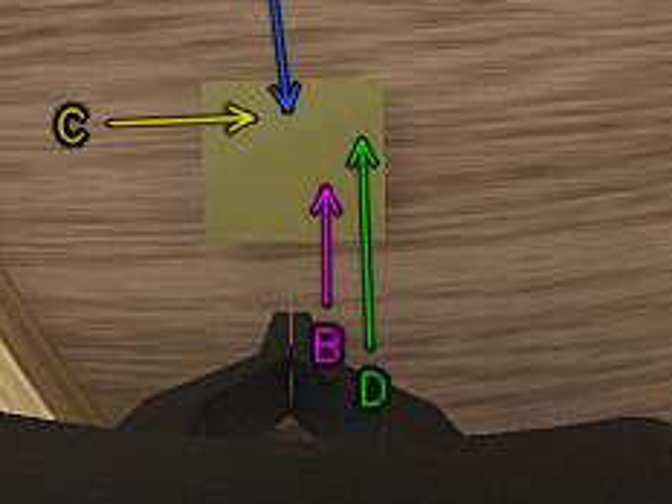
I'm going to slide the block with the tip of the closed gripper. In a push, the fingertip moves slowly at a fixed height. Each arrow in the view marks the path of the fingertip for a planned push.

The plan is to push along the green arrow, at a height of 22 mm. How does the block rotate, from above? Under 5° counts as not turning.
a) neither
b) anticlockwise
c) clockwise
b
